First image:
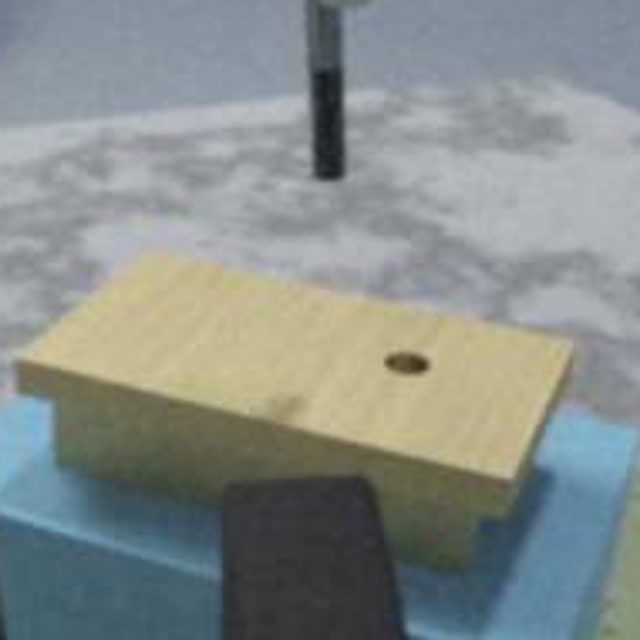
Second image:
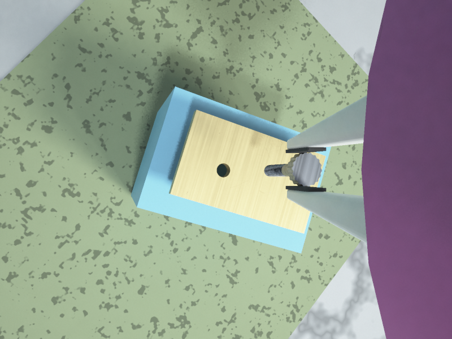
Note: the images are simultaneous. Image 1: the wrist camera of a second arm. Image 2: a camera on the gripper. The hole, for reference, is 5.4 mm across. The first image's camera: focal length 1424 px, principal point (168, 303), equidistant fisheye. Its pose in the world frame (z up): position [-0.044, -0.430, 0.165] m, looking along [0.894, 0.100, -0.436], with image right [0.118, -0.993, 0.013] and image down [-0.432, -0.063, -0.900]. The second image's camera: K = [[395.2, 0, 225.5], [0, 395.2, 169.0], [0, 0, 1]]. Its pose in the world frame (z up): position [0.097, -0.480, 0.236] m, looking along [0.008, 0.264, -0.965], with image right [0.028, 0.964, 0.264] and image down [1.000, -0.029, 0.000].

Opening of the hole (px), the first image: (407, 363)
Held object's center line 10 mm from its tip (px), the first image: (326, 87)
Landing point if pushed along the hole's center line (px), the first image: (316, 356)
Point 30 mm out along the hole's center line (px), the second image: (248, 170)
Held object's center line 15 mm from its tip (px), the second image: (291, 170)

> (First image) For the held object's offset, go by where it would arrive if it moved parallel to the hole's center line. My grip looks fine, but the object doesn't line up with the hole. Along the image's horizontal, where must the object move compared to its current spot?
To the right of it.

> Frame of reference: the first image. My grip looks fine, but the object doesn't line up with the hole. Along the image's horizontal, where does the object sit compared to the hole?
To the left of it.
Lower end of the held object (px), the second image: (269, 170)
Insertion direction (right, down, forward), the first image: [-0.01, 0.90, 0.44]
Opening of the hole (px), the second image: (223, 170)

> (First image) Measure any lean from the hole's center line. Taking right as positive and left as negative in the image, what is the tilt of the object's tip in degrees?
4°

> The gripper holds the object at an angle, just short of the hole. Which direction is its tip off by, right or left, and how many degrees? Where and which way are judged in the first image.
Right, 4 degrees
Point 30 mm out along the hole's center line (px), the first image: (430, 109)
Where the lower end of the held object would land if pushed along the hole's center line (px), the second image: (248, 170)
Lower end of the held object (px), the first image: (328, 176)
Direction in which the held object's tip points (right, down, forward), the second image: [-0.34, 0.02, 0.94]
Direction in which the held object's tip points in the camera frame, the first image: [0.07, 0.89, 0.44]

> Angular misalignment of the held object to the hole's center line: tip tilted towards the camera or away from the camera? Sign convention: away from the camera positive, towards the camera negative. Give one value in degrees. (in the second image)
-4

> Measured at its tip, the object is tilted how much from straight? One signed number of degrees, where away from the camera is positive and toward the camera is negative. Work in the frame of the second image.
-4°
